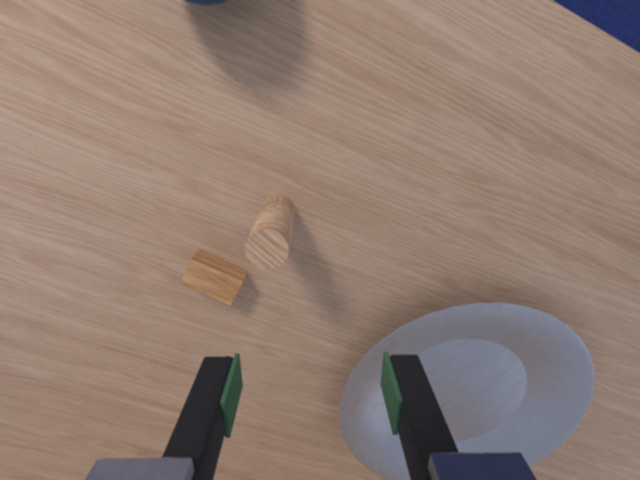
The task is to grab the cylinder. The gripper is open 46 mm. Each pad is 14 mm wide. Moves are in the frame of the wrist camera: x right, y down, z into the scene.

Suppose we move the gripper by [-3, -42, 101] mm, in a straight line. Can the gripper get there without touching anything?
No.

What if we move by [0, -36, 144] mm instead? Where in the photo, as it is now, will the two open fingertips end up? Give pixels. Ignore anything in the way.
[286, 248] and [346, 248]

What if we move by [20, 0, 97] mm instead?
[310, 308] and [384, 307]

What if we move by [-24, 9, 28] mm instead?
[199, 363] and [311, 362]

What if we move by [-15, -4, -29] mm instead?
[149, 401] and [342, 398]

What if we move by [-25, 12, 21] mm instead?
[190, 377] and [308, 376]

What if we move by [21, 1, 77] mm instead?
[312, 317] and [394, 316]

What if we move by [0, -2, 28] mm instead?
[257, 338] and [369, 337]

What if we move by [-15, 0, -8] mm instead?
[186, 380] and [337, 378]
